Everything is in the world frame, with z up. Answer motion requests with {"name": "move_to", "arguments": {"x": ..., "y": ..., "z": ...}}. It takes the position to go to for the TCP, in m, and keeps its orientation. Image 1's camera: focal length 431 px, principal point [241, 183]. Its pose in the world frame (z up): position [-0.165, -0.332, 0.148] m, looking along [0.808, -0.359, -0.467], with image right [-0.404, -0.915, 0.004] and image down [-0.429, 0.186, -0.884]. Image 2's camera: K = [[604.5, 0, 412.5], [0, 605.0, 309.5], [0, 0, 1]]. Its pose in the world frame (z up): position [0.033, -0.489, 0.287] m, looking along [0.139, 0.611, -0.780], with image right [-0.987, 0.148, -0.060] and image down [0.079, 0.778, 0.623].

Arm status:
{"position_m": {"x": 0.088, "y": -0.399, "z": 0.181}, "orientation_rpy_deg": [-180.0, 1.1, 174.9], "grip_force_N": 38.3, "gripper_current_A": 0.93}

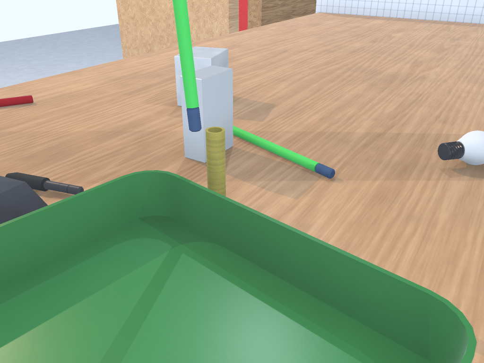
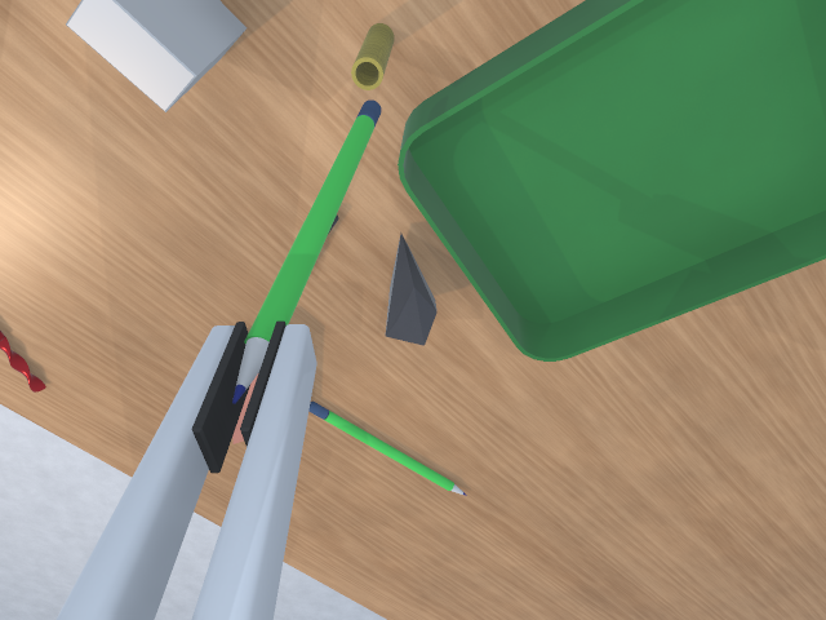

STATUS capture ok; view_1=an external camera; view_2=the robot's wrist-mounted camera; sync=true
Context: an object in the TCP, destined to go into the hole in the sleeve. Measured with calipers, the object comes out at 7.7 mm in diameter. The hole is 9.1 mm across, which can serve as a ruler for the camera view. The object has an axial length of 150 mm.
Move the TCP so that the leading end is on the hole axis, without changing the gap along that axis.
{"name": "move_to", "arguments": {"x": 0.088, "y": -0.412, "z": 0.181}}
